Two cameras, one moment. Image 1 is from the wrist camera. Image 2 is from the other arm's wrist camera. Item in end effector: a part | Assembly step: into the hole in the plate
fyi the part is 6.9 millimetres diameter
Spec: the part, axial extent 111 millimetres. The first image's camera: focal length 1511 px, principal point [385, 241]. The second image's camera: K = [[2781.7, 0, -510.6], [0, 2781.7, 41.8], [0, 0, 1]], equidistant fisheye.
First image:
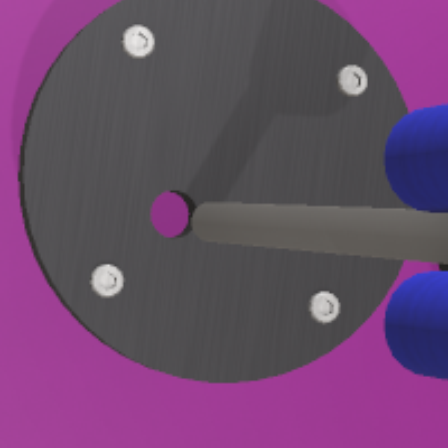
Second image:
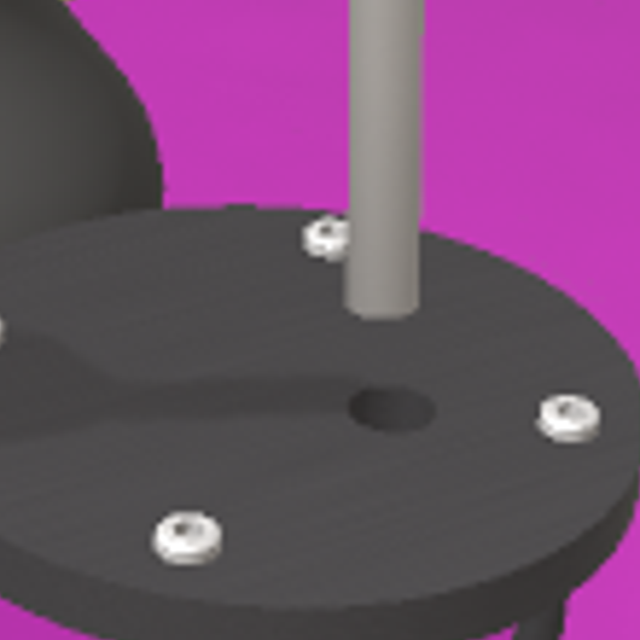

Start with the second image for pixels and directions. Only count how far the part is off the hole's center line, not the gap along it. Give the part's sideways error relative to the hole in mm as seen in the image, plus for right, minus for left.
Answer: -1.9 mm
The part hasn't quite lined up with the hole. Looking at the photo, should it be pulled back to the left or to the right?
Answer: It should be pulled back to the right.
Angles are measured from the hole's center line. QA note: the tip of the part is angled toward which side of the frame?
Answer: Right
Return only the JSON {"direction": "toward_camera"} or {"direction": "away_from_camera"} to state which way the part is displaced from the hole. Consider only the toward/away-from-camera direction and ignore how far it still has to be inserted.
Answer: {"direction": "away_from_camera"}
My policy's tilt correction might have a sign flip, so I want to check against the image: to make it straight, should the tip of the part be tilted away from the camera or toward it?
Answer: The tip should be tilted away from the camera.
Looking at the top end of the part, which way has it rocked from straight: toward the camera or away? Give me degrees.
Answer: Away from the camera, 6.5°
